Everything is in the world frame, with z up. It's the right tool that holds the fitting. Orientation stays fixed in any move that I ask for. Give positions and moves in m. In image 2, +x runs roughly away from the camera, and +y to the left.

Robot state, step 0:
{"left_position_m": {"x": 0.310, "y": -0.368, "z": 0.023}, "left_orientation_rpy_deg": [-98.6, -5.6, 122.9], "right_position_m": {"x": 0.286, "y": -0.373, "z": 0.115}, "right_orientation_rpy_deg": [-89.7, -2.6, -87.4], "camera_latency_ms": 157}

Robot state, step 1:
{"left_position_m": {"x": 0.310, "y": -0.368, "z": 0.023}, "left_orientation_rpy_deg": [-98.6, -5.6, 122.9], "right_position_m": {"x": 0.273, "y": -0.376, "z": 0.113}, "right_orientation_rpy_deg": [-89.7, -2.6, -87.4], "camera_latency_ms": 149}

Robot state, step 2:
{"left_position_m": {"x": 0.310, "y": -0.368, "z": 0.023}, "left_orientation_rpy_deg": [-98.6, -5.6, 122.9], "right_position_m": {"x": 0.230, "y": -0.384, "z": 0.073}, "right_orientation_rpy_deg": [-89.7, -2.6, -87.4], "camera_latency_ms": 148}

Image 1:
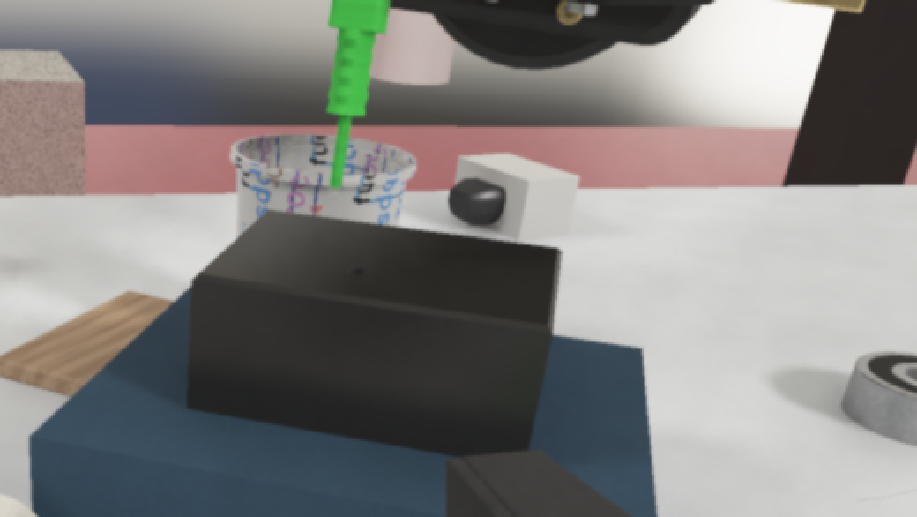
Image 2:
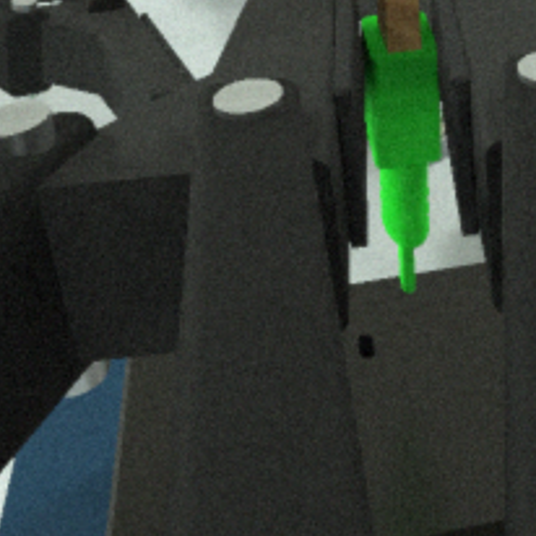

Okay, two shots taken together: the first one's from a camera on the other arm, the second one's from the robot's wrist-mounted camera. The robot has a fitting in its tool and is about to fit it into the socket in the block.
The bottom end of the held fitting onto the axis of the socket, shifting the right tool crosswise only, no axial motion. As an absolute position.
{"x": 0.232, "y": -0.379, "z": 0.073}

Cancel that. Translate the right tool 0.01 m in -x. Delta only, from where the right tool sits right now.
{"x": -0.010, "y": 0.000, "z": 0.000}

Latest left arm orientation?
[-98.6, -5.6, 122.9]
